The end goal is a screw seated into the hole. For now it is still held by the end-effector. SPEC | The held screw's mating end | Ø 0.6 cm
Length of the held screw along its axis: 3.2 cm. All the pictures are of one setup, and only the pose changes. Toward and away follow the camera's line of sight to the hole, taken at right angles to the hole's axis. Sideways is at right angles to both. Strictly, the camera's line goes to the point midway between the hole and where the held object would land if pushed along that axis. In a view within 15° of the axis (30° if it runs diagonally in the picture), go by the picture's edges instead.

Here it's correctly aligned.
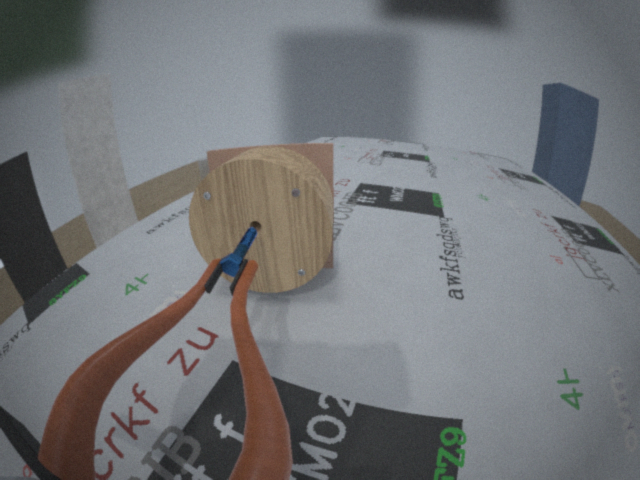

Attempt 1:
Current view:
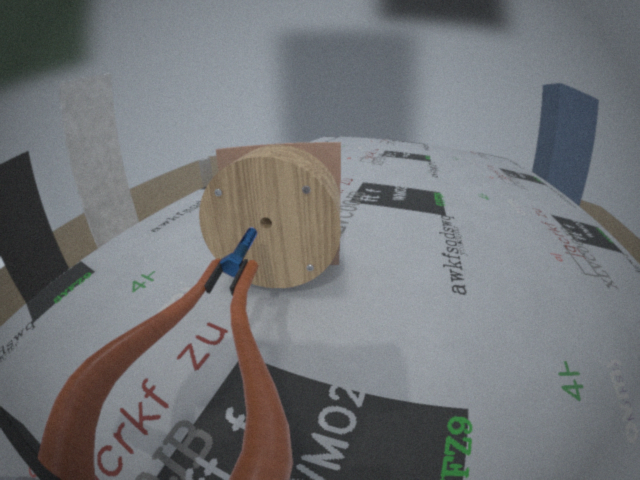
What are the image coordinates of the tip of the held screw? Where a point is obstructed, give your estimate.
x=252, y=232
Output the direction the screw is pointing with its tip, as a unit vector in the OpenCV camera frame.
[0.06, -0.50, 0.86]
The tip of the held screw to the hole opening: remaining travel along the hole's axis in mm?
11.2 mm

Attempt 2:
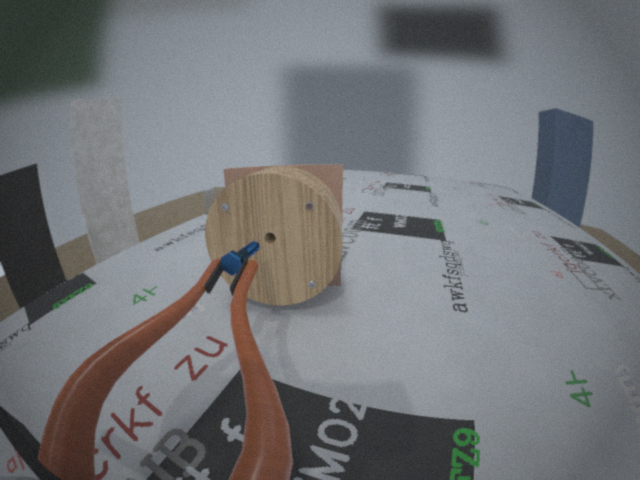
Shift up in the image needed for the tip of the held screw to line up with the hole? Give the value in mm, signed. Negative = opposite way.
-0.3
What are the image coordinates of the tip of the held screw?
x=254, y=246
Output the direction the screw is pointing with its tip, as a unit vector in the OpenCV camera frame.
[0.09, -0.22, 0.97]
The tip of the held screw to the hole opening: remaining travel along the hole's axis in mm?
12.7 mm

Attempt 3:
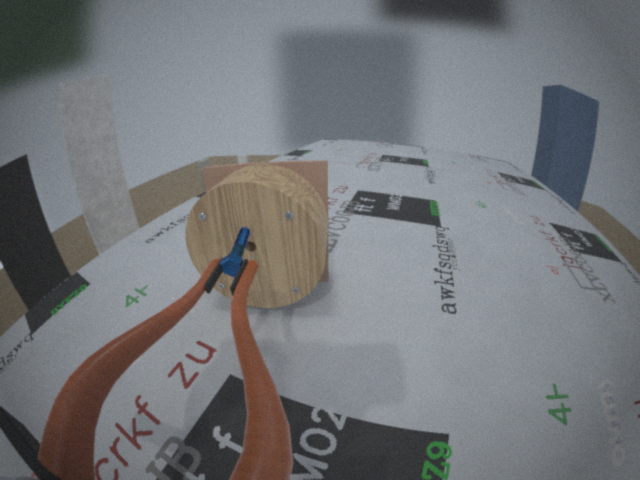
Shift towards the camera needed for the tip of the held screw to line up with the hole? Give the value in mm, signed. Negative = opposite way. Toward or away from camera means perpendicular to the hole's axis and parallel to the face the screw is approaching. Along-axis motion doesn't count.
-8.8
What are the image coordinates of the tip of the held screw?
x=245, y=231
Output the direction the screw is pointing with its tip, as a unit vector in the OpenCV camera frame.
[-0.07, -0.51, 0.85]
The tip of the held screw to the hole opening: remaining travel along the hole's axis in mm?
3.0 mm

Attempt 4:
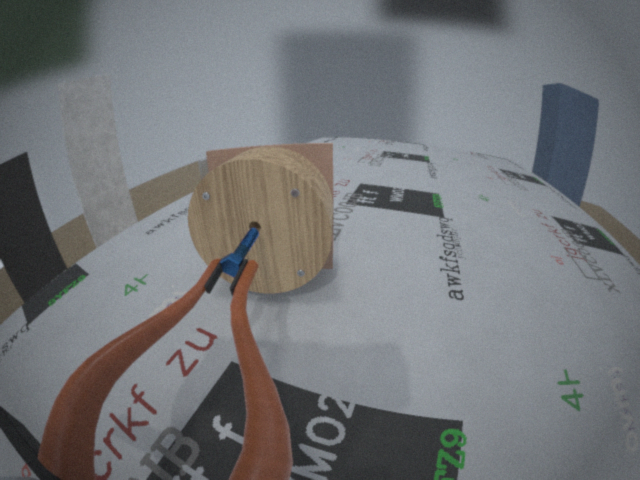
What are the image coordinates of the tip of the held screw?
x=254, y=232
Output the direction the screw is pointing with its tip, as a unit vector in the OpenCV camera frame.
[0.09, -0.49, 0.87]
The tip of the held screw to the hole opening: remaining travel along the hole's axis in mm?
5.5 mm

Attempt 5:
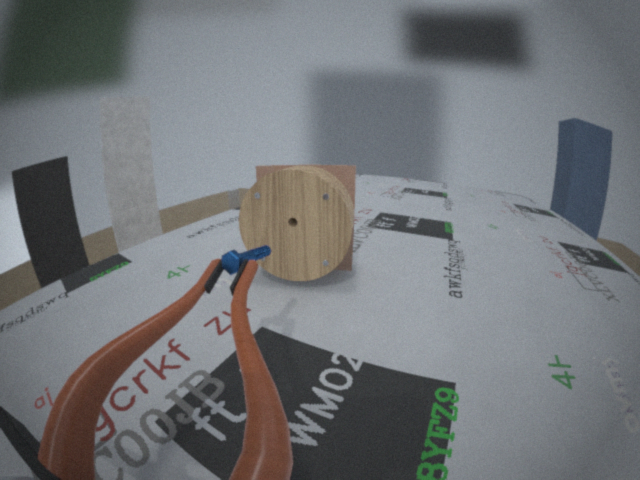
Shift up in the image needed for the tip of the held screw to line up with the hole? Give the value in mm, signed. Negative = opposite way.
0.1
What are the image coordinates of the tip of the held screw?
x=266, y=250
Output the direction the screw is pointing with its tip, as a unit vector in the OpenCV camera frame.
[0.31, -0.13, 0.94]
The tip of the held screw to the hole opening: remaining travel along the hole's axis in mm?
50.5 mm

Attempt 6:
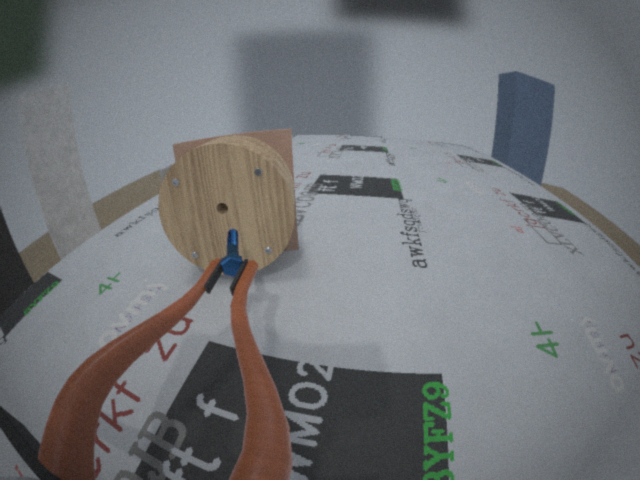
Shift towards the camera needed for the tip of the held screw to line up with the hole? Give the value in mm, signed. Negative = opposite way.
2.3
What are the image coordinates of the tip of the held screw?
x=232, y=233
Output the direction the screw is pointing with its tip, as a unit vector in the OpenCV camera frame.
[-0.29, -0.47, 0.83]
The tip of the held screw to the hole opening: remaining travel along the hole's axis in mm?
15.0 mm
